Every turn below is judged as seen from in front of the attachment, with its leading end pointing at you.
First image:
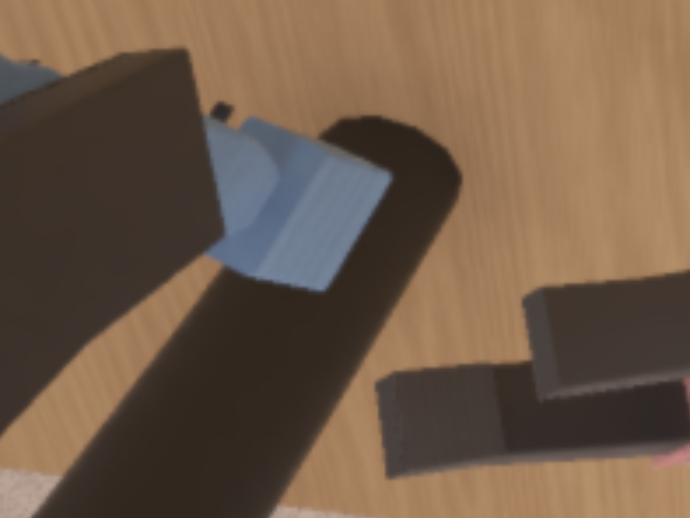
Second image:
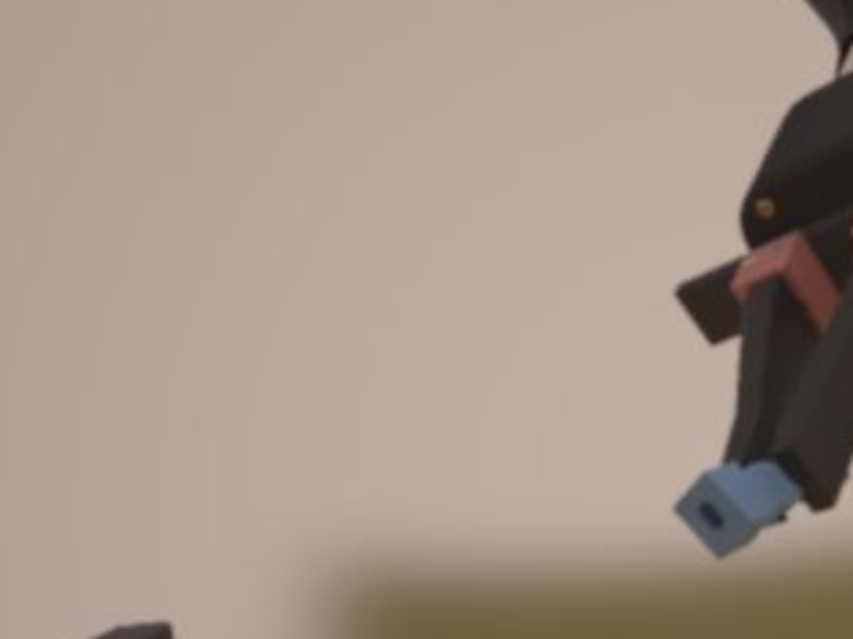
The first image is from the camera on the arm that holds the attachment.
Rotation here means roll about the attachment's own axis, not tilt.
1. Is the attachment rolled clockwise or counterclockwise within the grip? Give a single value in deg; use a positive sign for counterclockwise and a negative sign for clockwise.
27
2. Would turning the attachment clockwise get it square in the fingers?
Yes
